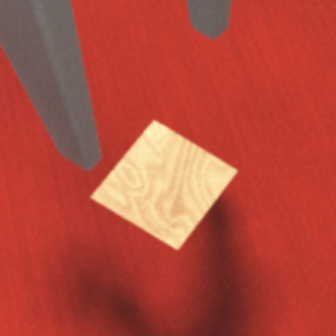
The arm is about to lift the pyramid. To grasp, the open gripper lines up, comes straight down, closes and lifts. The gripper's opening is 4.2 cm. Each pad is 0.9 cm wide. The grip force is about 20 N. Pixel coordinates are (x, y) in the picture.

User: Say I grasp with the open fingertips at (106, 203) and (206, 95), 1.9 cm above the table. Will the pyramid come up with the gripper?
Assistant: Yes.
